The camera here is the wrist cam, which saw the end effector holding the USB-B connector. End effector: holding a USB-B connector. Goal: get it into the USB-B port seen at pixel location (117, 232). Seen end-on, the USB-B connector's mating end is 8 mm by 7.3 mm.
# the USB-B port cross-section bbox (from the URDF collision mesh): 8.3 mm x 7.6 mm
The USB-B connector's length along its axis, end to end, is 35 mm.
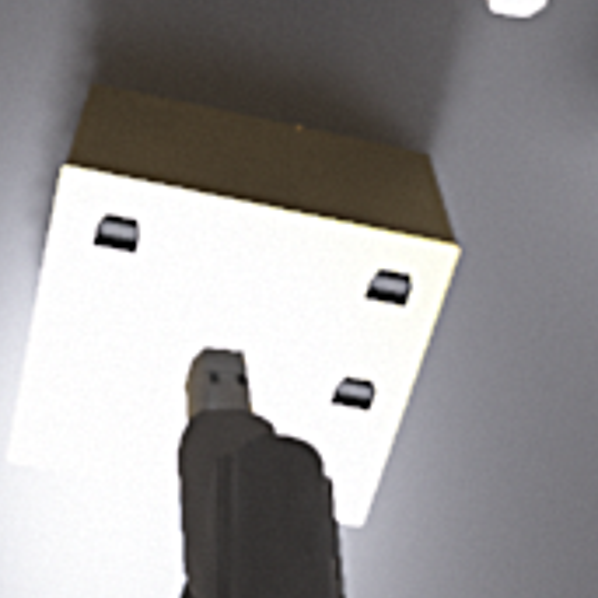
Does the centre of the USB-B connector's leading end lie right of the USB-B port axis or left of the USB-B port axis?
Right
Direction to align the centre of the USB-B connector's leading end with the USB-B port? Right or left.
Left
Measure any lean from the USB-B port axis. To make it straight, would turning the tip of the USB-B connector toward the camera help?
No
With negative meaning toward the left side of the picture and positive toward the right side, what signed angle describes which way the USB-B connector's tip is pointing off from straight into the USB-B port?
-7°
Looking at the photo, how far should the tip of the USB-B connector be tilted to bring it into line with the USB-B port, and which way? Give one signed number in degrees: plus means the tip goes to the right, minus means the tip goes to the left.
7°
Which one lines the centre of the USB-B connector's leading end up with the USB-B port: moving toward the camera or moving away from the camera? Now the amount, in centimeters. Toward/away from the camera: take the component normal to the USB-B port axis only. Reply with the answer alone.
Away, 1.1 cm
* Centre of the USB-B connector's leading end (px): [217, 364]
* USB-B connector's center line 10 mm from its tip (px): [224, 426]
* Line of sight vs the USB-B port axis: 32°
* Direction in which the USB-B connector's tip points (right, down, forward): [-0.10, -0.54, 0.83]
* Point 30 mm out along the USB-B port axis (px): [96, 339]
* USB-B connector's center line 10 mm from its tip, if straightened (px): [215, 416]
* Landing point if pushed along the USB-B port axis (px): [225, 186]
